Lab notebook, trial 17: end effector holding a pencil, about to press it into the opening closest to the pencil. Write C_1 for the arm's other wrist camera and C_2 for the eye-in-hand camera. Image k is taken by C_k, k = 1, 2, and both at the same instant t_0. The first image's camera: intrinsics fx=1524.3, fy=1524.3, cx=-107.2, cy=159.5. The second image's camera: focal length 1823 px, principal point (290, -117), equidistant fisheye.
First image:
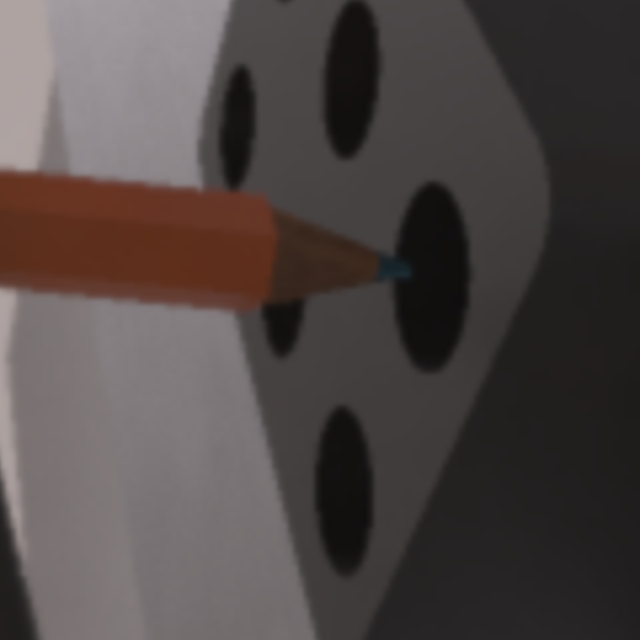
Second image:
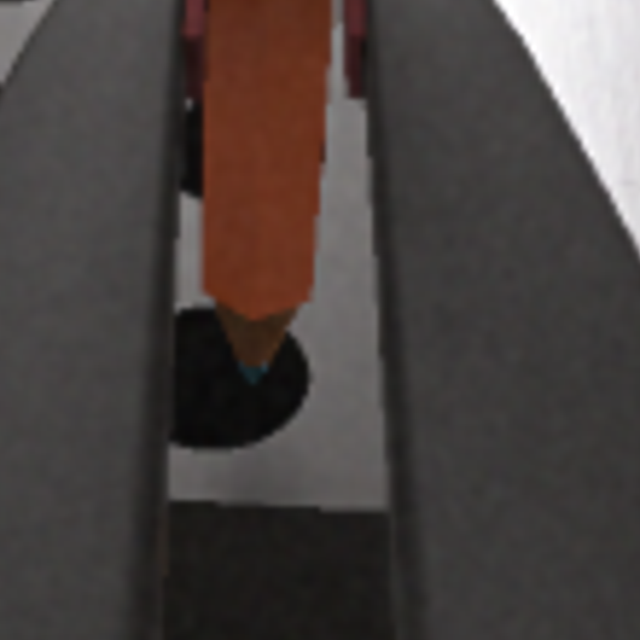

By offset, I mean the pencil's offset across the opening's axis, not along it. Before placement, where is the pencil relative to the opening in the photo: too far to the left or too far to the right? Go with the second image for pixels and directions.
It's too far to the right.

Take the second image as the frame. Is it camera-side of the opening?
Yes.

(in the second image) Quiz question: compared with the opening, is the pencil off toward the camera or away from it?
Toward it

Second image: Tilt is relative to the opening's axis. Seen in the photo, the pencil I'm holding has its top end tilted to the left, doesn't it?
No

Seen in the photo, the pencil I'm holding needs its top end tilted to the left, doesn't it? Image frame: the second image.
Yes

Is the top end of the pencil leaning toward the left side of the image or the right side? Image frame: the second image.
Right side
